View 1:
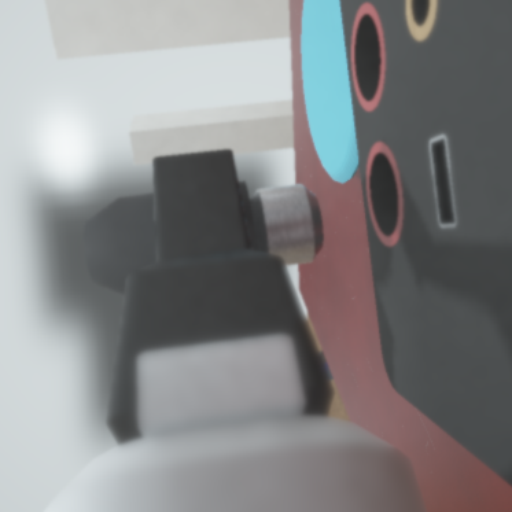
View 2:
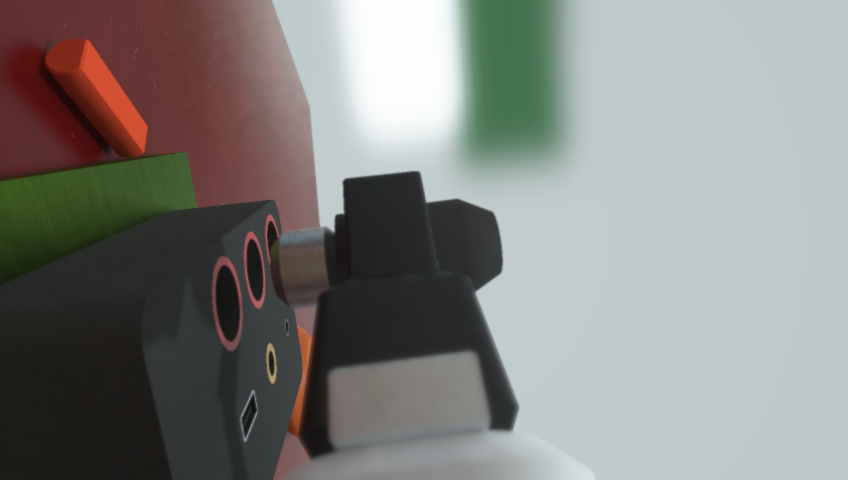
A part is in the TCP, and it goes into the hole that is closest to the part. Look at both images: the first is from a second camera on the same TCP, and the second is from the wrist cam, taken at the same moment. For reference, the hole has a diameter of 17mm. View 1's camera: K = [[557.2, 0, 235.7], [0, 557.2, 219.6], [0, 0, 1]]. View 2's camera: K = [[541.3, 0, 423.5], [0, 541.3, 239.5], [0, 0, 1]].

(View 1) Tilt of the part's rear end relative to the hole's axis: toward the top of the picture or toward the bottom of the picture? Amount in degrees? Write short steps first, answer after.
Tip at [317, 221]
30 mm back along its center line: [174, 240]
If it were straight, that would be at [174, 238]
The difference has a component of 2.8 px toward the bottom of the picture
At about 4.83 px/mm, that's 2.8 / 4.83 = 0.6 mm
Its rear end leans asin(0.6 / 30) = 1° that way, so its tip points toward the top of the picture
=> down, 1°
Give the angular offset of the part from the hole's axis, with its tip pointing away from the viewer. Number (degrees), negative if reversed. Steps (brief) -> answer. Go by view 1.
If it were straight, the part would be seen about 78° from end-on
It's seen about 79° from end-on
Its rear end leans 79 - 78 = 1° away from the viewer, so its tip points toward the viewer
=> -1
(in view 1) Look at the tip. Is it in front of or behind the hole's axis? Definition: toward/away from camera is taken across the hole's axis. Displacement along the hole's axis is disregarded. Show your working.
View 1: tip at [317, 221], hole at [383, 194]
View 2: tip at [277, 271], hole at [228, 303]
Let g be the gap along the axis, d the offset away from view 1's camera, and s the offset downward in view 1
s ≈ 3.9 mm
In view 1 it looks 14.0 mm out along the axis: 0.95 g + 0.32 d - 0.01 s = 14.0
In view 2 it looks -5.3 mm across the axis (down is positive): -0.96 d + 0.28 s = -5.3
Solving: g = 12.5 mm, d = 6.7 mm
=> behind
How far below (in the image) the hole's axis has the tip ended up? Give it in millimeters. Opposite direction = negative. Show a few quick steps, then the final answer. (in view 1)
Tip at [317, 221], hole at [383, 194]
Gap along the axis ≈ 12.5 mm
Pushed straight in, it lands at [375, 214]
Its miss has a component of 19.1 px toward the bottom of the picture
Scale that way ≈ 4.87 px/mm
Offset = 19.1 / 4.87 = 3.9 mm
=> +3.9
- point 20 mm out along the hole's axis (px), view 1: [284, 205]
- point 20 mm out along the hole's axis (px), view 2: [319, 292]
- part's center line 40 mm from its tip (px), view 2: [463, 246]
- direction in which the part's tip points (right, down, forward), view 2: [-0.99, 0.13, -0.04]
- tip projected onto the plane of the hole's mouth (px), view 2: [217, 278]
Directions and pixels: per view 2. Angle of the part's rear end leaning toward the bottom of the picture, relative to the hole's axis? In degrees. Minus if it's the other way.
-1
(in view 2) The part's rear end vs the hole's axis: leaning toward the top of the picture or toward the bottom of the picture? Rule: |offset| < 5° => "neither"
neither
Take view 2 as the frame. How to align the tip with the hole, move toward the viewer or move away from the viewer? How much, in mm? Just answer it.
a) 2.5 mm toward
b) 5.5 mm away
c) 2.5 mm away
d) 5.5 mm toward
b
